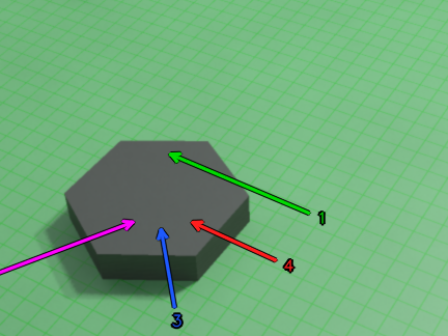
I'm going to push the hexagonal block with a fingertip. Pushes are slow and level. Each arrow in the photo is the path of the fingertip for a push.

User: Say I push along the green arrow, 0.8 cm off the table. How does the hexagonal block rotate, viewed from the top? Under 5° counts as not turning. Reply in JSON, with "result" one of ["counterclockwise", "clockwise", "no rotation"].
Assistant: {"result": "counterclockwise"}
